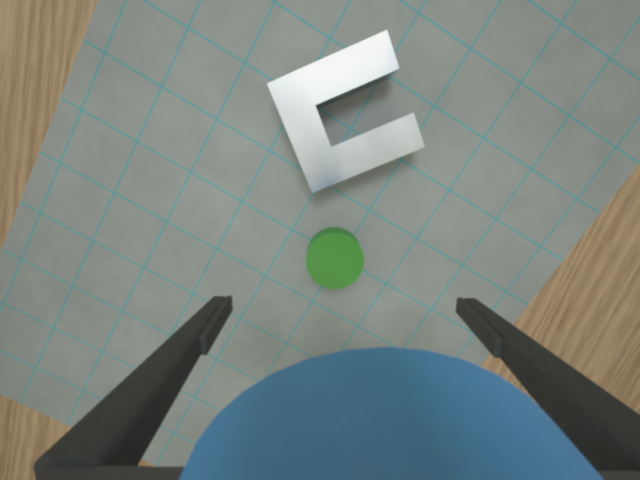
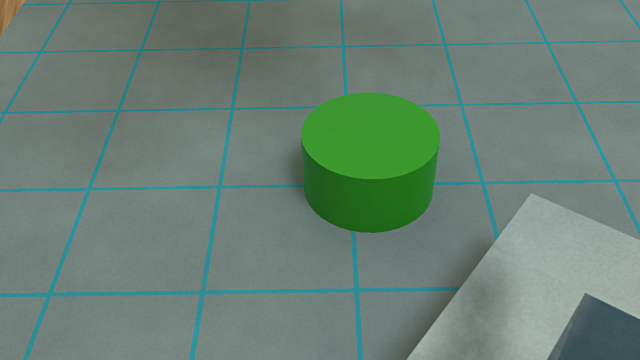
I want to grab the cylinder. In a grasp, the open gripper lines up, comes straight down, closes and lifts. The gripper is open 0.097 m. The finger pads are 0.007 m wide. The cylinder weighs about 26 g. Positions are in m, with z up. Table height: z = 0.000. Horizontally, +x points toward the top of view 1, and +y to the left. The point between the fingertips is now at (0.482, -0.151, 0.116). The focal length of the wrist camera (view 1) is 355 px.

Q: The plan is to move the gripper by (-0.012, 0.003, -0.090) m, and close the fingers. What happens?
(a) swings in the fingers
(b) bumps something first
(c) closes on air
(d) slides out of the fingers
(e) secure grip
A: c

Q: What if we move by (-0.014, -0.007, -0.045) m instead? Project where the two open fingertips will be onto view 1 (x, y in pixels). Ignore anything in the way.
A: (266, 293) and (437, 294)

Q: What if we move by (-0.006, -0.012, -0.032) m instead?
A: (270, 287) and (454, 289)

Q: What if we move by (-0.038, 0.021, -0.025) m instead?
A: (208, 350) and (392, 351)

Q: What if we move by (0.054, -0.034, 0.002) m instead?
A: (309, 178) and (556, 180)

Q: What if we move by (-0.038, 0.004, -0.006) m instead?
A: (232, 371) and (435, 372)

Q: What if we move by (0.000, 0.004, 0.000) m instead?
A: (222, 302) and (445, 304)

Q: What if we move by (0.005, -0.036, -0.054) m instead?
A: (317, 256) and (484, 257)

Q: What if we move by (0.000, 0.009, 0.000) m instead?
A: (212, 302) and (435, 304)
